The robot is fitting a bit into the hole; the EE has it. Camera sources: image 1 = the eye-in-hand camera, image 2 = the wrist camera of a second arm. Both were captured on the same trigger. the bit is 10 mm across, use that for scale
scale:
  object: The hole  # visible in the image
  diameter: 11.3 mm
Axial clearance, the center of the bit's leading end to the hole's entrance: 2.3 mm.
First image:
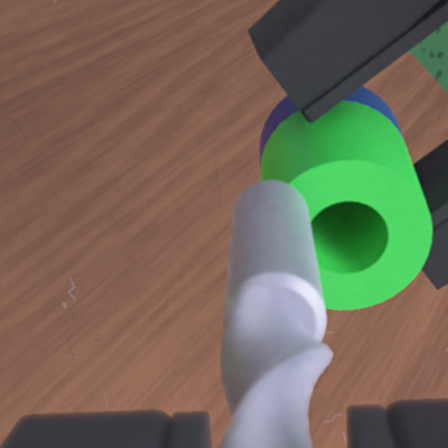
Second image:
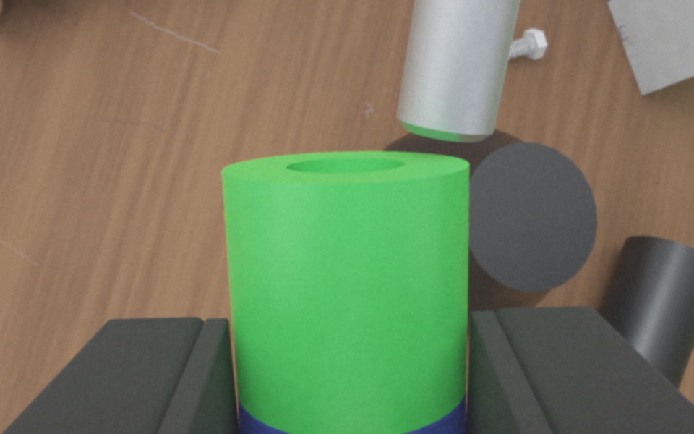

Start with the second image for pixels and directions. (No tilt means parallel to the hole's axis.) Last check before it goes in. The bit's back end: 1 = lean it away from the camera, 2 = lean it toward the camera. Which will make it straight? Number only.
1
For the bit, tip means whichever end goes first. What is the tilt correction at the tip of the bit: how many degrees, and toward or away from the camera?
5° toward the camera
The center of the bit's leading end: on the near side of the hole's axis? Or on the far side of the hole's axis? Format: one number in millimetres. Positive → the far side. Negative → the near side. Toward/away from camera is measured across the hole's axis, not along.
6.4
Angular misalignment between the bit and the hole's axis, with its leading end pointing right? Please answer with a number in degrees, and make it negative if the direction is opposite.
-10
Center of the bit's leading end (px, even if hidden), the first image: x=270, y=214
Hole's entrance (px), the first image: x=347, y=238
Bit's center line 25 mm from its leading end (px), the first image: x=273, y=279
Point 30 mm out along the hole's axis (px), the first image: x=371, y=367
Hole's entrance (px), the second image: x=345, y=164
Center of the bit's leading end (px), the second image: x=442, y=133
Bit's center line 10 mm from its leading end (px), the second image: x=460, y=33
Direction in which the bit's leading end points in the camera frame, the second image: [-0.13, 0.94, 0.30]
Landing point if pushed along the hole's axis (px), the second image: x=442, y=155
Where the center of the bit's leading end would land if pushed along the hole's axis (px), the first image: x=270, y=207
